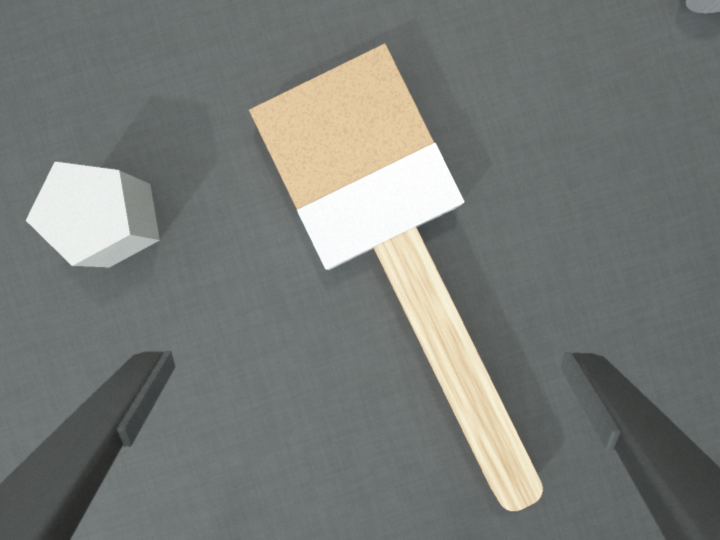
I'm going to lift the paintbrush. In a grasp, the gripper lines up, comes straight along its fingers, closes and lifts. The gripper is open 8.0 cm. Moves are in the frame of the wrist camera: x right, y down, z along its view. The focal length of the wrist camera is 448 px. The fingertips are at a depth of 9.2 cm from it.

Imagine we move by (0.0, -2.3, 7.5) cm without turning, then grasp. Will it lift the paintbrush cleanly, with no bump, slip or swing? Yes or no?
No

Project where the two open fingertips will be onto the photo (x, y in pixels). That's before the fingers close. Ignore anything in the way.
(257, 256) and (471, 256)

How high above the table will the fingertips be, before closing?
2.2 cm
